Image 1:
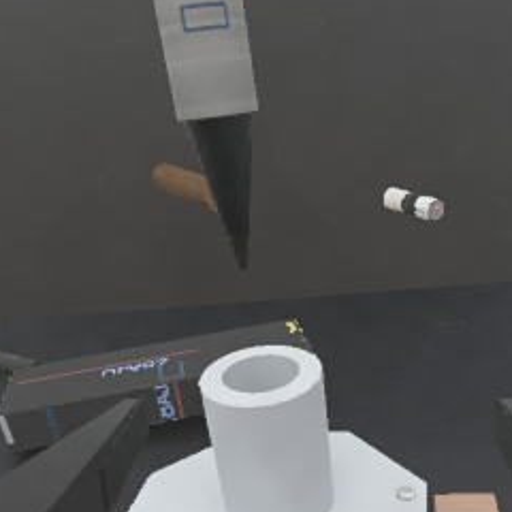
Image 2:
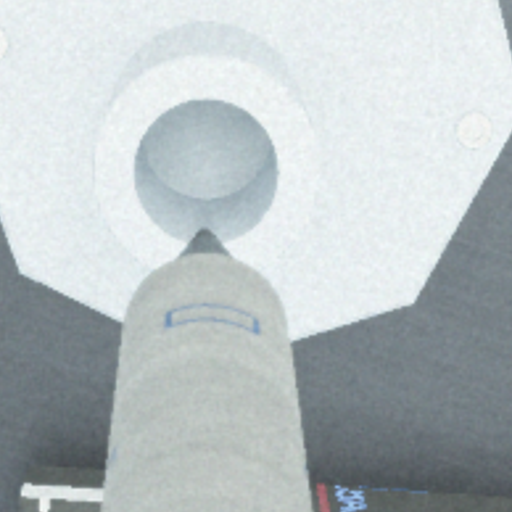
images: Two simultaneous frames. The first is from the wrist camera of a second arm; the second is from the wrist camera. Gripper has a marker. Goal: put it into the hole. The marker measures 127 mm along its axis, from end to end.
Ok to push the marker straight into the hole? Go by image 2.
No. Tilt the marker's back end 5° toward the top of the picture, pivoting on its leading end. Shift the marker 2.4 mm toward the top of the picture. Then slide it straight in.
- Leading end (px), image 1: (244,269)
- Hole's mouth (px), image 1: (260,372)
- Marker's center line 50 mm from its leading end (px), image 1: (203,31)
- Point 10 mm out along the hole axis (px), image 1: (255,337)
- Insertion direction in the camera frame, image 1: [0.08, 0.86, 0.50]
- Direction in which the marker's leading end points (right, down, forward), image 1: [0.11, 0.90, 0.43]
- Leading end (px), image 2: (204,234)
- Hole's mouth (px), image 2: (206,173)
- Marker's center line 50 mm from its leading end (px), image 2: (205,391)
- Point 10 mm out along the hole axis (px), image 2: (206,187)
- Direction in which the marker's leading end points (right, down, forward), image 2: [0.00, -0.48, 0.88]
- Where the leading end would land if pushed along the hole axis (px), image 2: (205,191)
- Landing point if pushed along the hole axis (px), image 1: (259,368)
